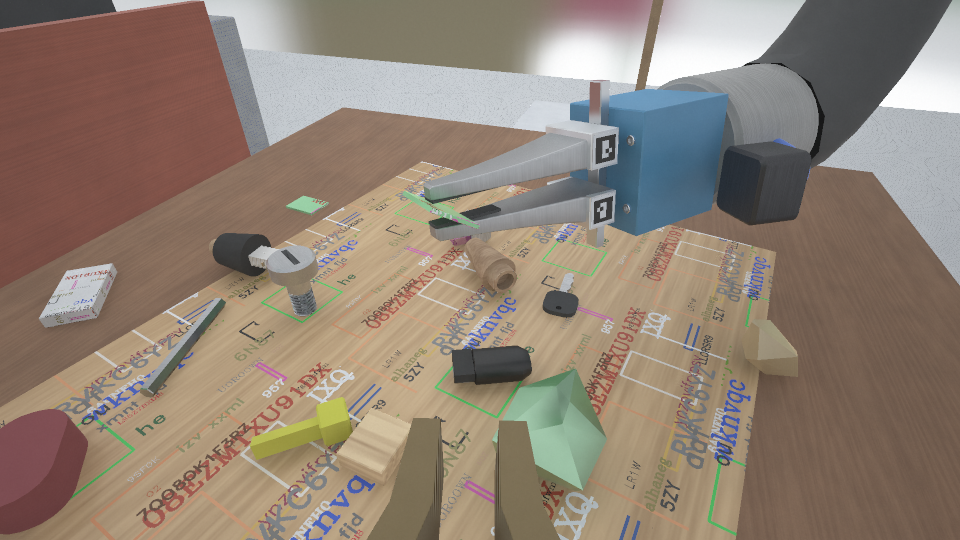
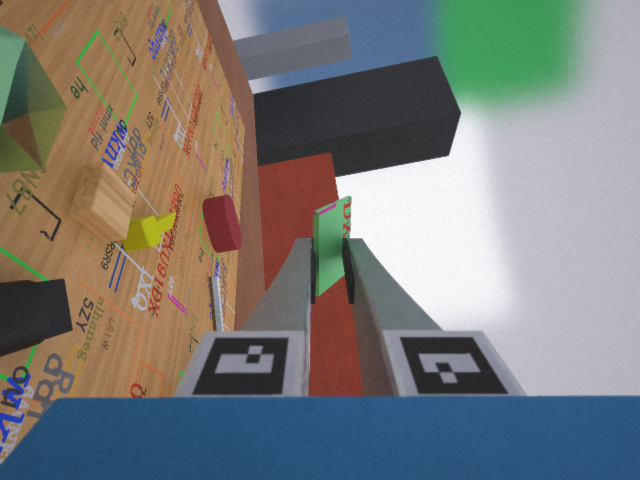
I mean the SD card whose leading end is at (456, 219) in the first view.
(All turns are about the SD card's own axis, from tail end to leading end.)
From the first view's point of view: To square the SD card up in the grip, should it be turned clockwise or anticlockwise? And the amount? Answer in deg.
anticlockwise, 32.0 degrees
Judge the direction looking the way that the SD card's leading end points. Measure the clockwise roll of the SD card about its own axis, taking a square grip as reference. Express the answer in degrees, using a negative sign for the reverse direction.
-32.0
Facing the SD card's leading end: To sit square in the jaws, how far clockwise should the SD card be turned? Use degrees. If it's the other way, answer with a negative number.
-32.0
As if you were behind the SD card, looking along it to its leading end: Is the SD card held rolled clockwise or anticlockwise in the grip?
anticlockwise
